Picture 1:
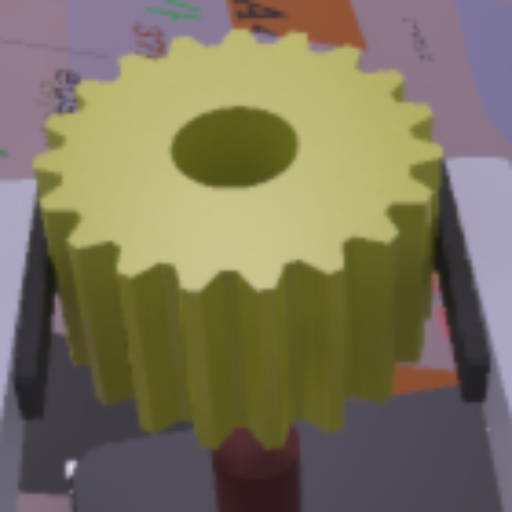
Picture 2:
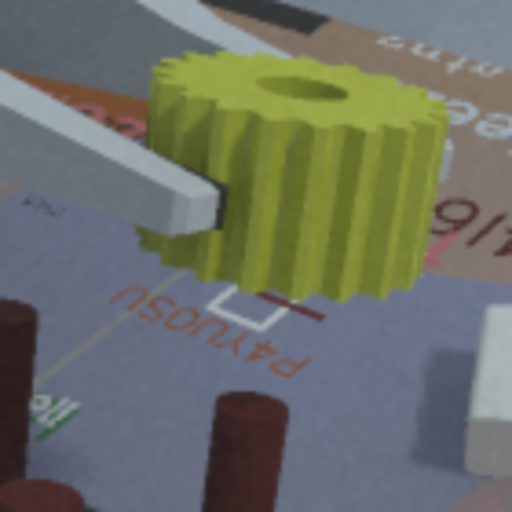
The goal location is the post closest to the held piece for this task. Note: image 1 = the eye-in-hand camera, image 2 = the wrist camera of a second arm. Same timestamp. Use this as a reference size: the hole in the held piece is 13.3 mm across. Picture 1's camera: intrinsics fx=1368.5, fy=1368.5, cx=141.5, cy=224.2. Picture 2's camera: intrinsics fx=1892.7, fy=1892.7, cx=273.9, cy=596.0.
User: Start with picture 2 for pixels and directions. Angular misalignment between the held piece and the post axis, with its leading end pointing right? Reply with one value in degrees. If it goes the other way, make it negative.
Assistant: 0
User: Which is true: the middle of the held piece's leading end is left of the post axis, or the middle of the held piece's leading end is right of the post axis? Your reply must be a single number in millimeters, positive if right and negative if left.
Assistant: 0.7
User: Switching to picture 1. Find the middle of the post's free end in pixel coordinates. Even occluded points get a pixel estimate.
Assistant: [254, 442]
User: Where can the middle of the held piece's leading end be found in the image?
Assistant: [245, 304]
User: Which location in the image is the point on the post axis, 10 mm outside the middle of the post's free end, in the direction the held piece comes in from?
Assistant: [251, 391]
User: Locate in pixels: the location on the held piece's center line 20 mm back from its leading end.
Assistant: [236, 173]
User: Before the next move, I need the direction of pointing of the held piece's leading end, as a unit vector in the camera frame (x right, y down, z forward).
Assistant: [0.10, 0.73, 0.68]
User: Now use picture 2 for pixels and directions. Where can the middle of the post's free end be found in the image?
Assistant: [252, 405]
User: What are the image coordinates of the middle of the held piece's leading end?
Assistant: [278, 251]
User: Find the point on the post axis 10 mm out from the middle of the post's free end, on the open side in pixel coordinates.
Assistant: [261, 343]
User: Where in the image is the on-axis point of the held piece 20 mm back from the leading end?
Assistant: [298, 114]
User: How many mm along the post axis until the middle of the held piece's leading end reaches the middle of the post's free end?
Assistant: 24.6 mm
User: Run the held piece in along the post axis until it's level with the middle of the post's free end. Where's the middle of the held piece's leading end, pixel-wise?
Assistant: [256, 407]
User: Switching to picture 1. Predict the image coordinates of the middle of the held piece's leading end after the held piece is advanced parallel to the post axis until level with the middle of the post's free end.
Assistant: [254, 437]
